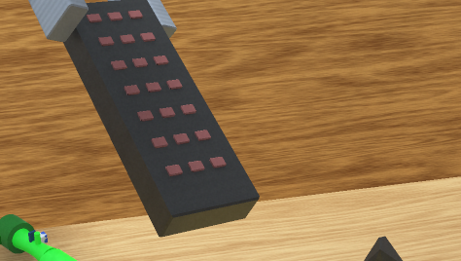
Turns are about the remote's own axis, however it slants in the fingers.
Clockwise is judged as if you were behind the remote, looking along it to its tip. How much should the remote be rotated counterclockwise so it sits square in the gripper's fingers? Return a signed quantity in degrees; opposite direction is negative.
19
